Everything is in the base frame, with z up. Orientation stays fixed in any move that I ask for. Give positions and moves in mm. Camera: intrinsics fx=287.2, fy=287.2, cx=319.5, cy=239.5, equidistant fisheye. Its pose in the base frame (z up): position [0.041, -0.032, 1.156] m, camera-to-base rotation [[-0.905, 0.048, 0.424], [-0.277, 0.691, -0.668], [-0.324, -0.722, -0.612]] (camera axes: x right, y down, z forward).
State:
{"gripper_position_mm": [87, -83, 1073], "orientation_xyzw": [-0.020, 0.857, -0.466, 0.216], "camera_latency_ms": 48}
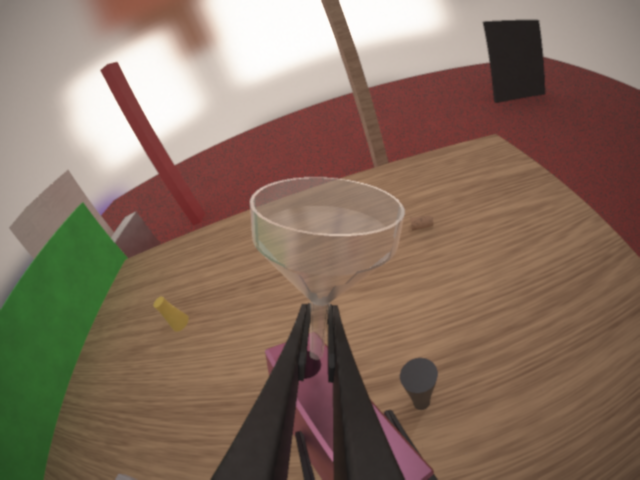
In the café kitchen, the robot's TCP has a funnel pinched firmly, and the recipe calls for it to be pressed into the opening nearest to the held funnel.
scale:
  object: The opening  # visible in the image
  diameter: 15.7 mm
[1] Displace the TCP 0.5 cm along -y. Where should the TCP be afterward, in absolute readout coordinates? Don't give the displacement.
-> [87, -88, 1073]
